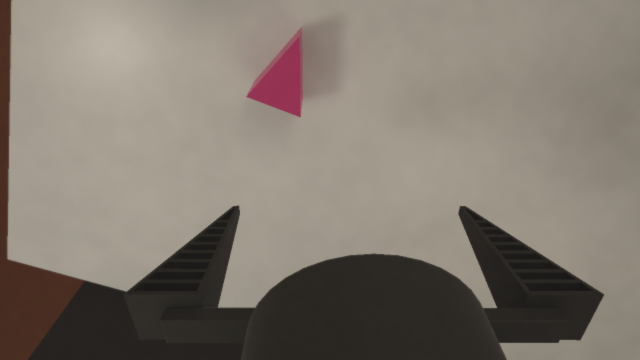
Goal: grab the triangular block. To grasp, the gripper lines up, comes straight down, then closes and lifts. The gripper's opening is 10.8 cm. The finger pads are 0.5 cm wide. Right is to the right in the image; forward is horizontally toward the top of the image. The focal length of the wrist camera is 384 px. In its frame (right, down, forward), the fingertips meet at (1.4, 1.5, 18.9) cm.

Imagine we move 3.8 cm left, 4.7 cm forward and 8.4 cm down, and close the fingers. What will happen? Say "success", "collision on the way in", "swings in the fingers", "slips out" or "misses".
success
